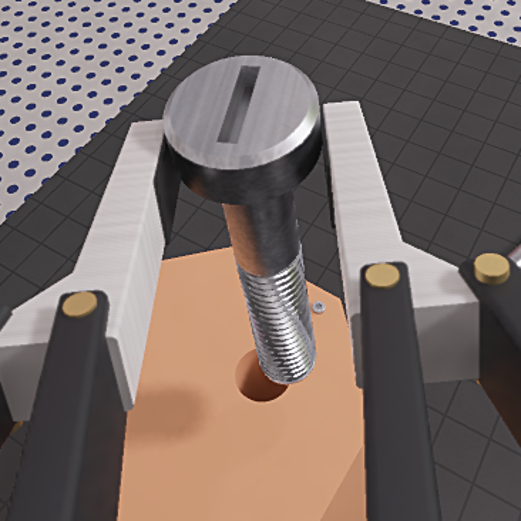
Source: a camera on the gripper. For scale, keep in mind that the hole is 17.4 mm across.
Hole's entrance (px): [263, 373]
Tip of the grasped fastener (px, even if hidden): [288, 357]
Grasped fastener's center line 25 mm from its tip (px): [278, 308]
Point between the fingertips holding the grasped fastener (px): [248, 141]
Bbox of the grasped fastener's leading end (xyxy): [262, 332, 314, 383]
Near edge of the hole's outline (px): [266, 401]
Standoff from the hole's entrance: 2.66 cm
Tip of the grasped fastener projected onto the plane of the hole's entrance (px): [292, 405]
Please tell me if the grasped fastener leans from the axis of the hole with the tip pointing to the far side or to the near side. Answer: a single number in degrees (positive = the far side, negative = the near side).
1
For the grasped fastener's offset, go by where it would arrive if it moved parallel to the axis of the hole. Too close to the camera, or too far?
Too close.
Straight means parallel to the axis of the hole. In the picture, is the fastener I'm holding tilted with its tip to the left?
No
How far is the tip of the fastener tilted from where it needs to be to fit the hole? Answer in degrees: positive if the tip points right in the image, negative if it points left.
+3°
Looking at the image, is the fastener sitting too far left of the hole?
No
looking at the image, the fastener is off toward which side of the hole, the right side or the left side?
the right side
